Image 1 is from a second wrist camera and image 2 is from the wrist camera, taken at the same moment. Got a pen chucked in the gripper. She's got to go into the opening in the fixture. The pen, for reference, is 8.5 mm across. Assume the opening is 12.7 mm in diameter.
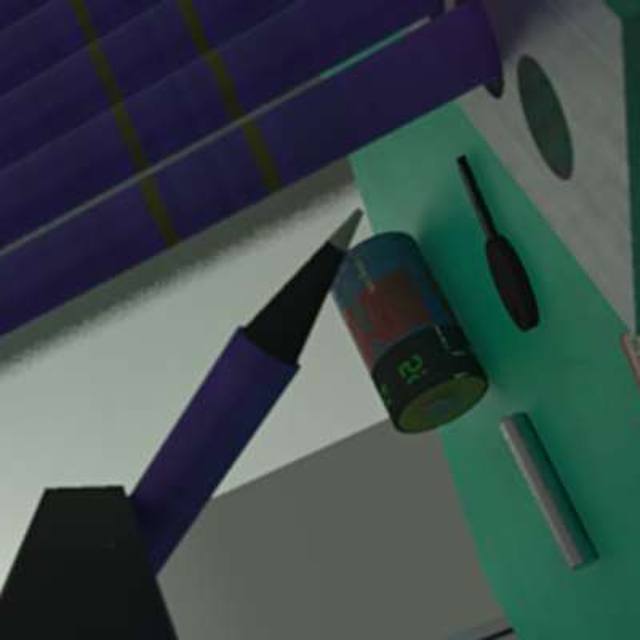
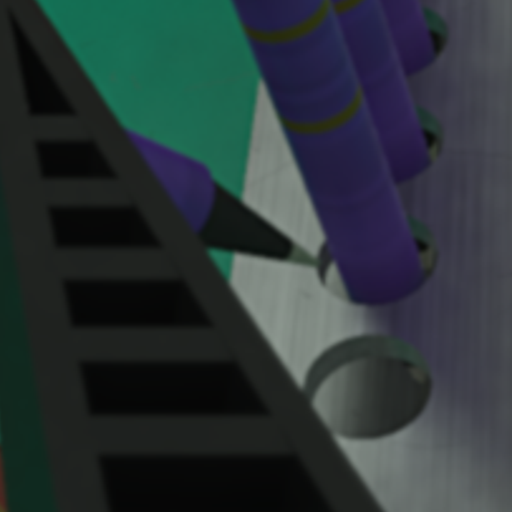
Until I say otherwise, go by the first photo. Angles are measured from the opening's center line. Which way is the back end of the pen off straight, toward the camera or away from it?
Away from the camera, by 10°.
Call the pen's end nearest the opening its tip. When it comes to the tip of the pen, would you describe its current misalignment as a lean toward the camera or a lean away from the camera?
Toward
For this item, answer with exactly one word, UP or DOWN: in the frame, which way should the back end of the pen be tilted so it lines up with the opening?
UP
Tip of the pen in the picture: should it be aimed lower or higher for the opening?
lower
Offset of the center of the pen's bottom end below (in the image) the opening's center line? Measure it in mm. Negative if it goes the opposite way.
0
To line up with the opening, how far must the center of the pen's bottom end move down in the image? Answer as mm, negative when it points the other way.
0
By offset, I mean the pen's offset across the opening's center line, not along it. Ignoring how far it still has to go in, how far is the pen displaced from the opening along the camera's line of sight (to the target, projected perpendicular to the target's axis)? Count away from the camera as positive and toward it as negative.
+1 mm
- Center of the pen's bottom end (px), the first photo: (361, 209)
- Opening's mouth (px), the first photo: (544, 118)
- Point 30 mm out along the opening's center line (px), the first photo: (263, 262)
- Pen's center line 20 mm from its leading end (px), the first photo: (252, 371)
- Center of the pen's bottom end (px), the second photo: (316, 263)
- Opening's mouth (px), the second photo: (366, 385)
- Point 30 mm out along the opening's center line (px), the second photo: (288, 193)
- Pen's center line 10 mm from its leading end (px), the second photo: (236, 228)
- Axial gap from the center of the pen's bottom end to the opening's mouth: 19 mm
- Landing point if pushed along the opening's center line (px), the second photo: (363, 379)
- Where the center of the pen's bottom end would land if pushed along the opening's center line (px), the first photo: (541, 117)
